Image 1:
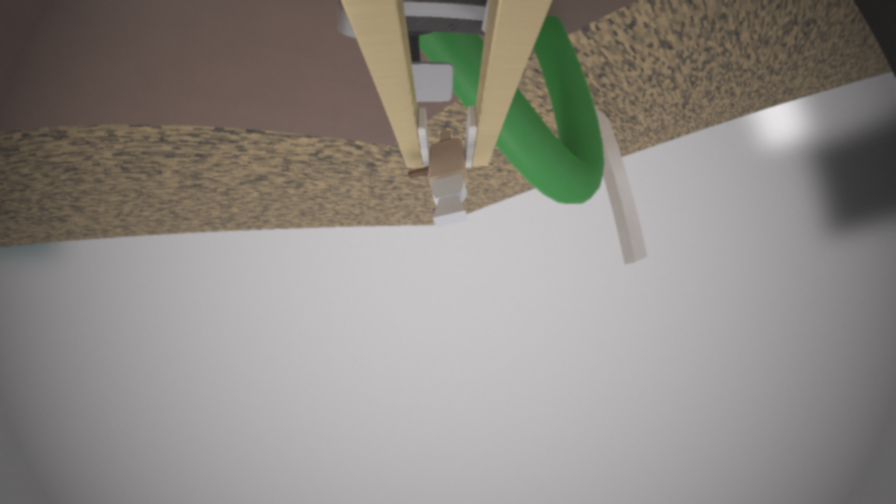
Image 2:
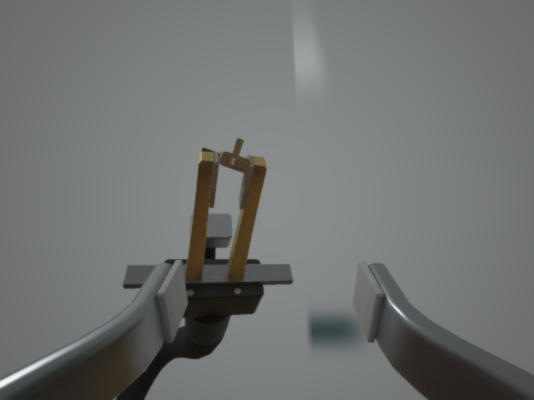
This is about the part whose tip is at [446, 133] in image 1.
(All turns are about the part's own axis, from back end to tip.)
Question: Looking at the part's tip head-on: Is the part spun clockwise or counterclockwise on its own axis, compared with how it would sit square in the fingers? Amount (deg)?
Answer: clockwise, 14 deg
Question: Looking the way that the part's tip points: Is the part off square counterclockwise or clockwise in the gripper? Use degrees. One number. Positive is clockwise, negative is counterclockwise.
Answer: -14
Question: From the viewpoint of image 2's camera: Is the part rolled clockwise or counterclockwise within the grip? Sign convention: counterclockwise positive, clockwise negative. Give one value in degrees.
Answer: -14
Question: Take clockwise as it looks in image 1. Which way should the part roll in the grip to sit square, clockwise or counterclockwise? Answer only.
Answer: clockwise
